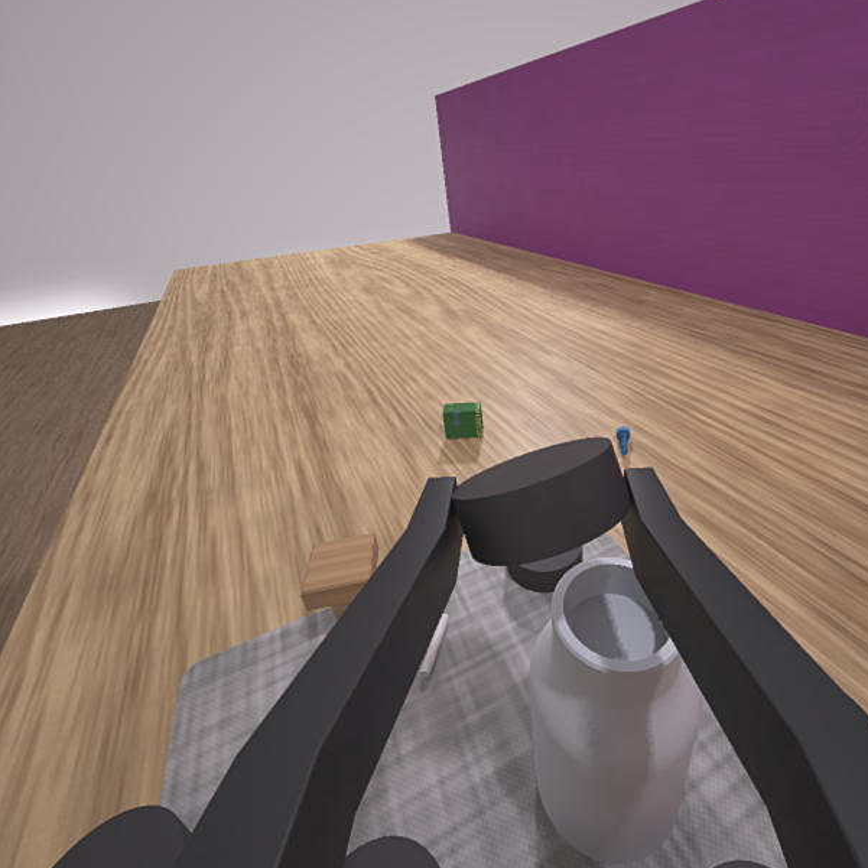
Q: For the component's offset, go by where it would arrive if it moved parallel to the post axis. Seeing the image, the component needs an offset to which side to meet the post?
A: The right
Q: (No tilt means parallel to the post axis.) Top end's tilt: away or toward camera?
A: away
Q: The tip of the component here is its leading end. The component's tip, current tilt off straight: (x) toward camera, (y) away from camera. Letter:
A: x
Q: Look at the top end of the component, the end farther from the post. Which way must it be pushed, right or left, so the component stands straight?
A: Right
